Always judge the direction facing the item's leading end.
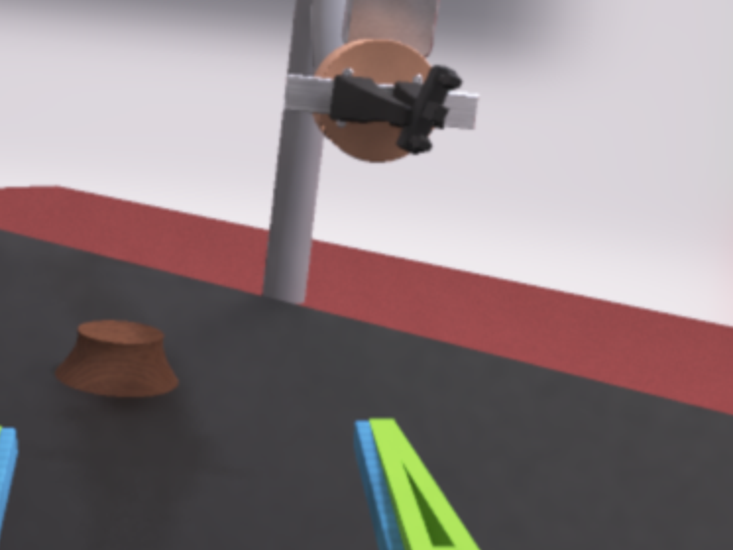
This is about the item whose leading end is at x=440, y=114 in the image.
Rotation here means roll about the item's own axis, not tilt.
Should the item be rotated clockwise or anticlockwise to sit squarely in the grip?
anticlockwise
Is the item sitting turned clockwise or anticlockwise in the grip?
clockwise
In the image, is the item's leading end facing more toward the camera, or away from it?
toward
